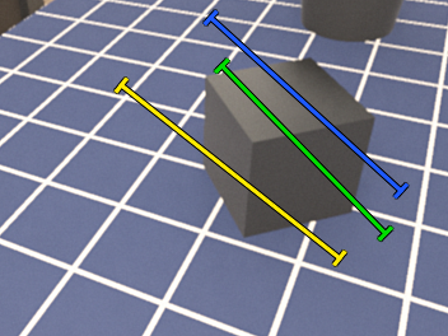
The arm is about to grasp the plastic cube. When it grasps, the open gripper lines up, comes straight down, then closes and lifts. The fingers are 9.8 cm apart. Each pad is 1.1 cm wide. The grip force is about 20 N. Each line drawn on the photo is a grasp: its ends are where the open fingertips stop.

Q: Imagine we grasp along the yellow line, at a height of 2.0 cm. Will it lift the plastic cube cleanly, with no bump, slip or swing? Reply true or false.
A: false
